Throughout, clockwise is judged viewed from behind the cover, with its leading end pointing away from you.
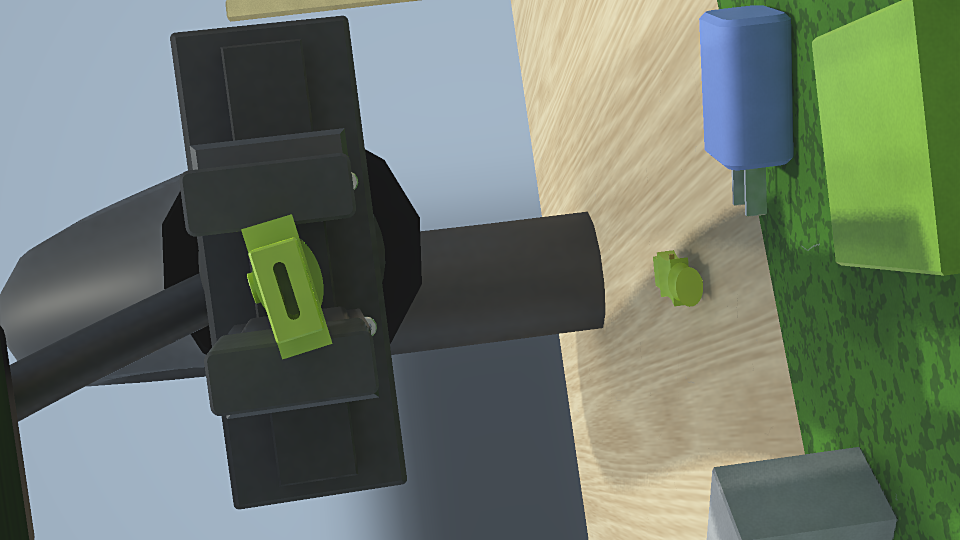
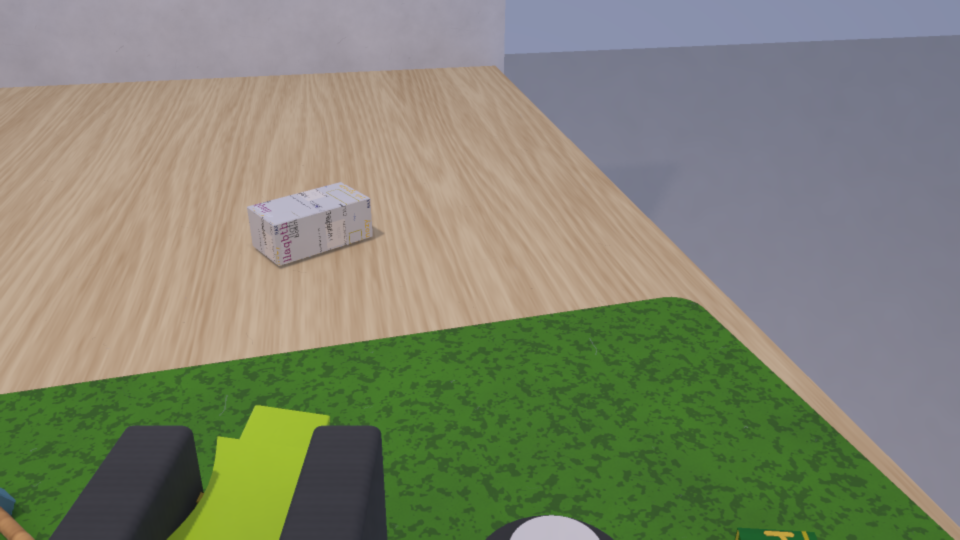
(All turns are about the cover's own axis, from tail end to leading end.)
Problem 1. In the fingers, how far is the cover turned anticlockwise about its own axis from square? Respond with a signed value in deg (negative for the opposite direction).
-10

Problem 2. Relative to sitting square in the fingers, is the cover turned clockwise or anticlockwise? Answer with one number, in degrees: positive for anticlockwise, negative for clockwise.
-10
